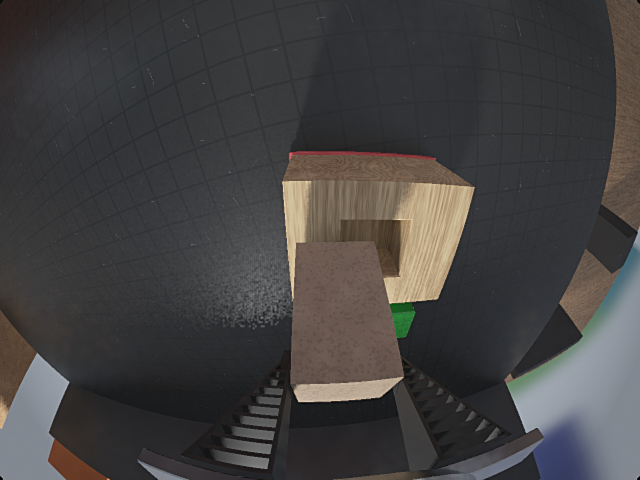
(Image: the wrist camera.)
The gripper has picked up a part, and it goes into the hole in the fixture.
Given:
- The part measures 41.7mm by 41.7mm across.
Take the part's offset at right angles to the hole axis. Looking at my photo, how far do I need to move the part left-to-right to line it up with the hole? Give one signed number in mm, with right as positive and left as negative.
+25.3 mm
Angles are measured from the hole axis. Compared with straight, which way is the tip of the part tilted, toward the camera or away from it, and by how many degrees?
Toward the camera, 10.5°
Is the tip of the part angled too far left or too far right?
Too far right
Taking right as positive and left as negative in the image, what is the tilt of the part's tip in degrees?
2.7°
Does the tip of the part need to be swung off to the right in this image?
No.
